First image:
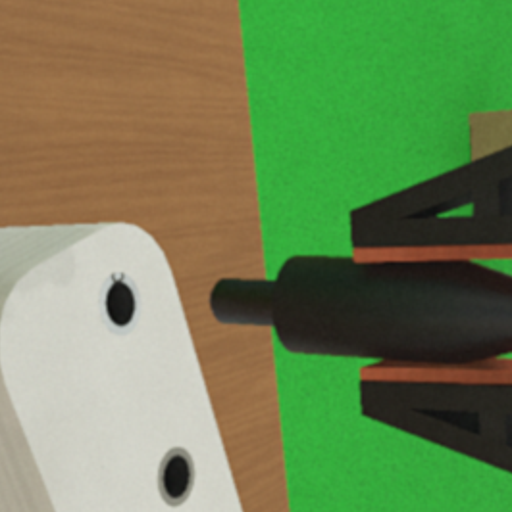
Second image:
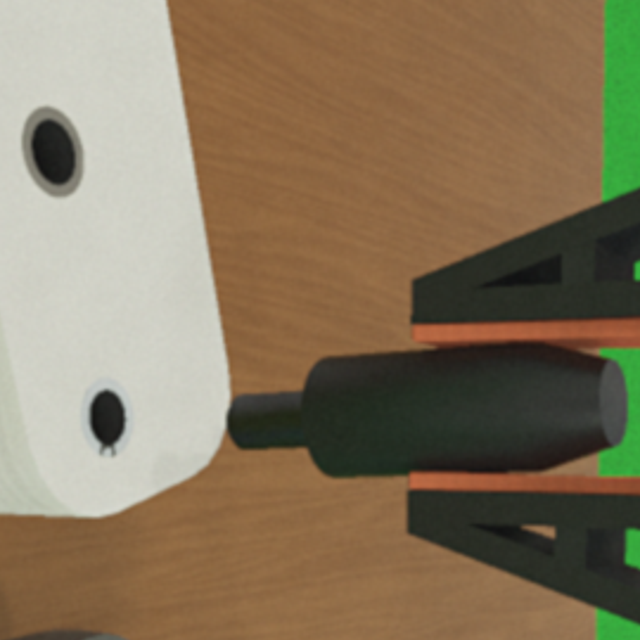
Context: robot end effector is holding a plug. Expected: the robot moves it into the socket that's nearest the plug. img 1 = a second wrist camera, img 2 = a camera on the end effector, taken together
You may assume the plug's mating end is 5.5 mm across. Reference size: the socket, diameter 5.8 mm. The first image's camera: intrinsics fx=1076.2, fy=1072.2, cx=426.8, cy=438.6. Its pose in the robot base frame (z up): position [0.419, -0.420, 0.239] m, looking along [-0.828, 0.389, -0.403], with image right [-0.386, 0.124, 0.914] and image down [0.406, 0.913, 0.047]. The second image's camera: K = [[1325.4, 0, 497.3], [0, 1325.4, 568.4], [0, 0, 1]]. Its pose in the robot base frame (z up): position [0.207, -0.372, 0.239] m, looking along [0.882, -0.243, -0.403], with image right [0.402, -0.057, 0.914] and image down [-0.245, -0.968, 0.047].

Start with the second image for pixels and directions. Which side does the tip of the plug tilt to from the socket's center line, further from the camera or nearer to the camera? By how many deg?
0°

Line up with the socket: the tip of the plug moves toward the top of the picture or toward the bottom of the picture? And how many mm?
up, 0.5 mm
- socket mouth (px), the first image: [120, 304]
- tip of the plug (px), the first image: [218, 300]
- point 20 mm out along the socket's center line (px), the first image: [254, 303]
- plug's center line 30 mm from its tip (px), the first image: [448, 311]
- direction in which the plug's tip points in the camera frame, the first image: [-0.92, -0.09, 0.39]
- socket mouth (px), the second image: [107, 417]
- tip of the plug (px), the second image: [236, 422]
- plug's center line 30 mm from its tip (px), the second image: [519, 407]
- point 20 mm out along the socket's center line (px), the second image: [273, 418]
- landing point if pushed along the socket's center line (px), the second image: [111, 422]
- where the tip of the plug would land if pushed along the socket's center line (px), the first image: [116, 301]

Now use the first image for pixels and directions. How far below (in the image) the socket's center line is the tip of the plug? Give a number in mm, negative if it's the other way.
-0.4
